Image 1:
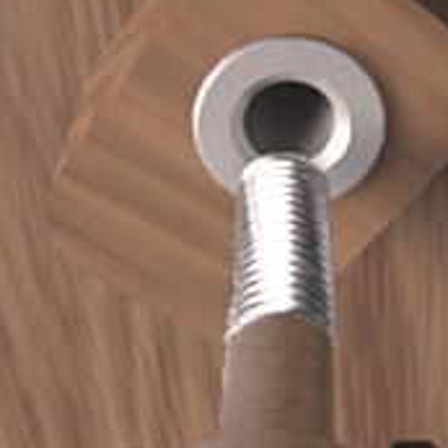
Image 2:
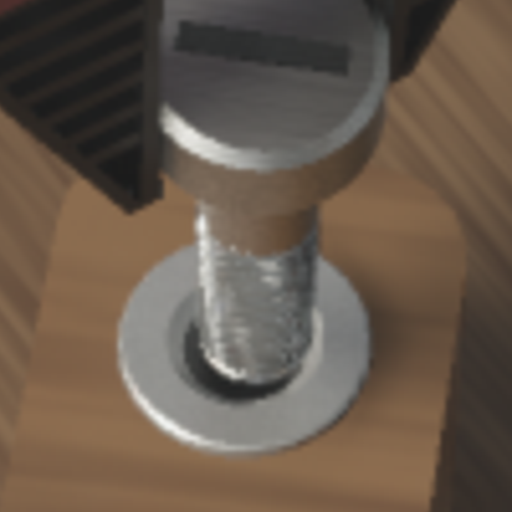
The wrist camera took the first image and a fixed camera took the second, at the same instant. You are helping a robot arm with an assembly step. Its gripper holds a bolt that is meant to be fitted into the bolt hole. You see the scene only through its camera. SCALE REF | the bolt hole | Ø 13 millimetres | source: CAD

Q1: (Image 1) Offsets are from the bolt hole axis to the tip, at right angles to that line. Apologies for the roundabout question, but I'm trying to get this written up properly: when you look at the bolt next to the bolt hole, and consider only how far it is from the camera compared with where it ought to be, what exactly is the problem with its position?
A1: It's too far from the camera
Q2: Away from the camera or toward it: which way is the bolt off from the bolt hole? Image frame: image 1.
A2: away
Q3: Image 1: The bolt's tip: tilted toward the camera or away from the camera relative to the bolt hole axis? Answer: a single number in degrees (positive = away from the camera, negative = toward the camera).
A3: -7
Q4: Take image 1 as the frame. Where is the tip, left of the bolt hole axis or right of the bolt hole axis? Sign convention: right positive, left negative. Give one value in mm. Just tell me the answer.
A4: -1.7
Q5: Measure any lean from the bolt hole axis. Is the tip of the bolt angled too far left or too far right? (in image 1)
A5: Too far right
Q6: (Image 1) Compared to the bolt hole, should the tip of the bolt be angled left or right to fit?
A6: Left.
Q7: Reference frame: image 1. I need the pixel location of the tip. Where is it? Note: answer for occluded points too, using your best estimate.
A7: [284, 188]
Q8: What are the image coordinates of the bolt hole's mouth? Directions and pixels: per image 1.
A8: [290, 127]
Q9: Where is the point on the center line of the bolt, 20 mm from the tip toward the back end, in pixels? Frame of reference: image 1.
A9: [282, 286]
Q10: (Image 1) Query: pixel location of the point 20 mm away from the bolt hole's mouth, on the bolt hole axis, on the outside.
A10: [298, 193]
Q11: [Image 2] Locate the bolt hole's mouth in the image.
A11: [245, 339]
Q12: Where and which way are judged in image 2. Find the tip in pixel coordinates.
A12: [256, 330]
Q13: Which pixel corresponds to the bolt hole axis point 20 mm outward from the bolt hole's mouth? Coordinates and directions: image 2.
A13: [243, 233]
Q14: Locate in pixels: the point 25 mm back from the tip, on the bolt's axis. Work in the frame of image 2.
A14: [258, 226]
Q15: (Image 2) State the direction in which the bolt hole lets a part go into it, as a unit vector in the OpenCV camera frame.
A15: [-0.03, 0.42, 0.90]
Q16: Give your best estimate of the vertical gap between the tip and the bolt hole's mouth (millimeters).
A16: 9.3
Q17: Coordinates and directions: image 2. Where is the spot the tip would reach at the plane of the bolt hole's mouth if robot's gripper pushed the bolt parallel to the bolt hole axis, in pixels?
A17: [257, 378]
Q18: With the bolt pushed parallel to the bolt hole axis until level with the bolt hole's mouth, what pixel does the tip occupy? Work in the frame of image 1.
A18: [281, 158]
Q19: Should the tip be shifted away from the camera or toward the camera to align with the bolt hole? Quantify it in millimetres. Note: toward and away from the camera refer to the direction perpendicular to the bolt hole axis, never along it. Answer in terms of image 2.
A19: 4.7 mm away
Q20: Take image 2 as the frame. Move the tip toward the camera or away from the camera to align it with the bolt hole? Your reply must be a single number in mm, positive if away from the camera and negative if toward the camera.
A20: 4.7
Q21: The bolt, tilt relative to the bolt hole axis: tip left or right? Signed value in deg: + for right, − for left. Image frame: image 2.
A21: -1
